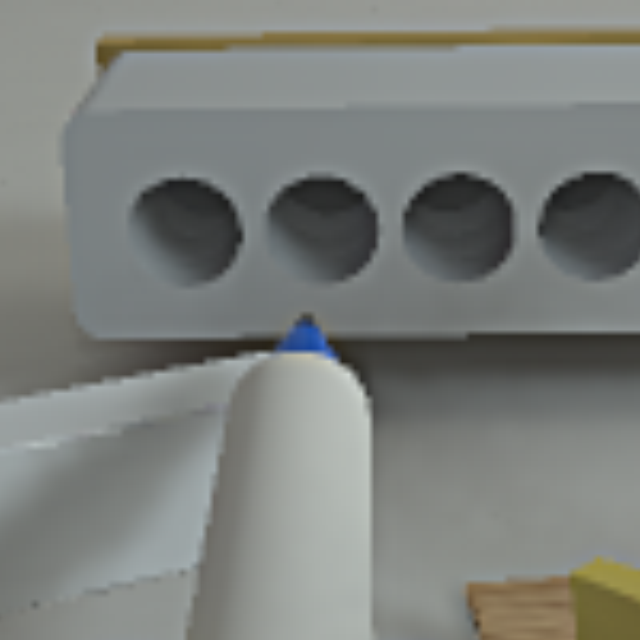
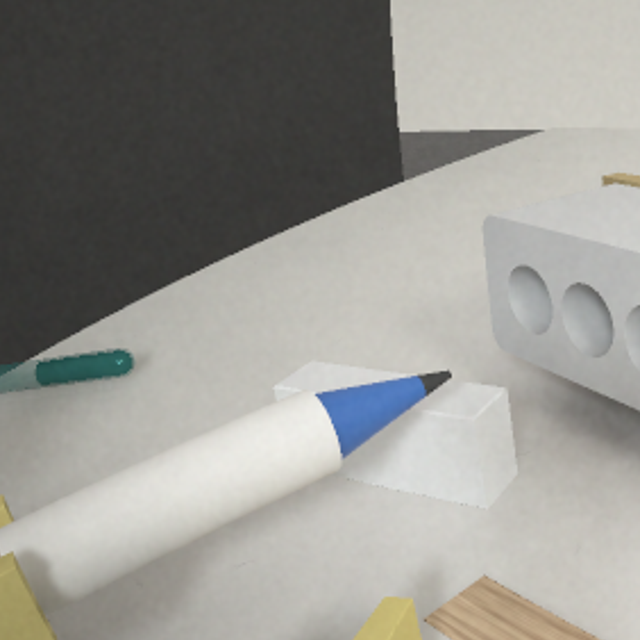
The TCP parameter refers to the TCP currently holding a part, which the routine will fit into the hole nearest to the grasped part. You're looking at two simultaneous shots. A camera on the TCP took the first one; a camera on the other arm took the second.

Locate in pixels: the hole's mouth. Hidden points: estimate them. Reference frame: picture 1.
(321,231)
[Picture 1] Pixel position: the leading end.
(307,319)
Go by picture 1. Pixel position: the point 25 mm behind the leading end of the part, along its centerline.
(301,387)
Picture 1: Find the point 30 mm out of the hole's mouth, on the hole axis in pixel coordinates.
(315,290)
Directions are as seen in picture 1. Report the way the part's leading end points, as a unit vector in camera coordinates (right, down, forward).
[-0.01, -0.33, 0.94]
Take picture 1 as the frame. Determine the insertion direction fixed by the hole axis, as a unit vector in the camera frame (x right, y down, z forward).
[-0.01, -0.33, 0.94]
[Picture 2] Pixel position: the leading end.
(449,374)
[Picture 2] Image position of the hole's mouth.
(586,320)
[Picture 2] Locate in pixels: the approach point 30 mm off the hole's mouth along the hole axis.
(494,357)
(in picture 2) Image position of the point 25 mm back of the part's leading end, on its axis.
(356,414)
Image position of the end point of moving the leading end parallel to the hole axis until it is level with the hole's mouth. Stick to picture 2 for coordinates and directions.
(584,319)
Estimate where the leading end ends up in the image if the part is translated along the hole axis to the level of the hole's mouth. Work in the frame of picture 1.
(316,231)
